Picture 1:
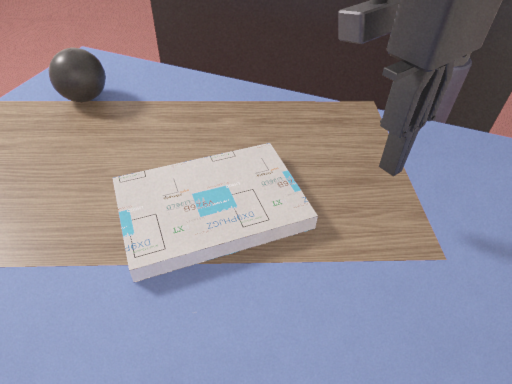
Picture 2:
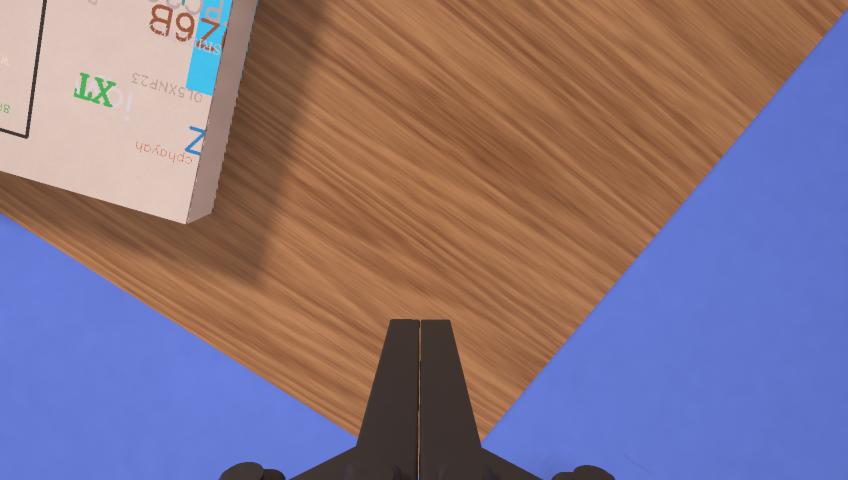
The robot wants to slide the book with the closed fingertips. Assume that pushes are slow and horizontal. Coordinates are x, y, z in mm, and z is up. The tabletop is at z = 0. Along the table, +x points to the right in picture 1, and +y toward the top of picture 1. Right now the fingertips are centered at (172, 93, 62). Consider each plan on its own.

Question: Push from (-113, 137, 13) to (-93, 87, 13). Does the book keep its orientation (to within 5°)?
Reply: No.

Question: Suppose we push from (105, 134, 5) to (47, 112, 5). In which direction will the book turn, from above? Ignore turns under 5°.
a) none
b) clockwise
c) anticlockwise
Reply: a

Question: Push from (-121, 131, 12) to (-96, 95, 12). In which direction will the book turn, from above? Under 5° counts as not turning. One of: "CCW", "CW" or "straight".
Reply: CCW
